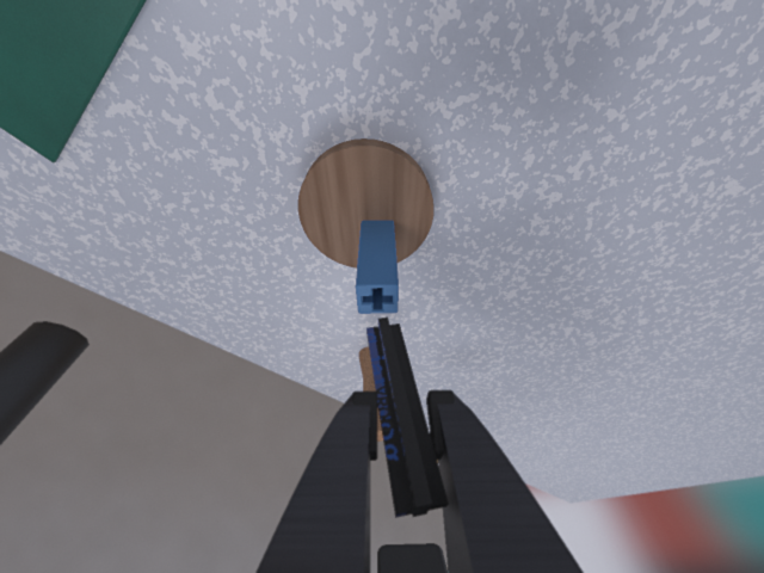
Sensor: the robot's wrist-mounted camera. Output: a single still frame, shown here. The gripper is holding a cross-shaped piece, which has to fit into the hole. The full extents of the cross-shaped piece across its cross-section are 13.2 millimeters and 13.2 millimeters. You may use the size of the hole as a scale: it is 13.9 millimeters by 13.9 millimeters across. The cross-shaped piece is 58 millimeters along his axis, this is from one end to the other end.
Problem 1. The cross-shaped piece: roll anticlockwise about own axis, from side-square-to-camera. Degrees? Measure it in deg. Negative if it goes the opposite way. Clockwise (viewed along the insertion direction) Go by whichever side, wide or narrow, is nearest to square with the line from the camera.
-7
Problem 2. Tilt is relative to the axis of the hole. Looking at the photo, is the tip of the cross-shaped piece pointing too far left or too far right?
It's pointing too far left.
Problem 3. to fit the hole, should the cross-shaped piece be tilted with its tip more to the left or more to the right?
right
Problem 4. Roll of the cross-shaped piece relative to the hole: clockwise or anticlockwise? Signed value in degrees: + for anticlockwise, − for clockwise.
0
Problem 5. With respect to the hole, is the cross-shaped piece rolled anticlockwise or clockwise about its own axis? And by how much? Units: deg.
0 deg
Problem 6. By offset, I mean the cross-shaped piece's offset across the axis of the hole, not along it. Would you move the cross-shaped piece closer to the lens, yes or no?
No
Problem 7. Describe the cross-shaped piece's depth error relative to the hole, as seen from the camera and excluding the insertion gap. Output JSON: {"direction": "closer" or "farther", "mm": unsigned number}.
{"direction": "closer", "mm": 3}
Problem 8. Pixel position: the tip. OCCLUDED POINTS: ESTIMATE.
(383, 328)
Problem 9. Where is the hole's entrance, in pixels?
(377, 300)
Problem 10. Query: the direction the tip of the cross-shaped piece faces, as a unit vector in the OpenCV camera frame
[-0.16, -0.67, 0.73]
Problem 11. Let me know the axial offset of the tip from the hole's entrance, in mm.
19 mm
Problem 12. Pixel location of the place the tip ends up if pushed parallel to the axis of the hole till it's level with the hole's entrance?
(382, 295)
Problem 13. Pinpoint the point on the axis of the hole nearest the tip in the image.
(377, 333)
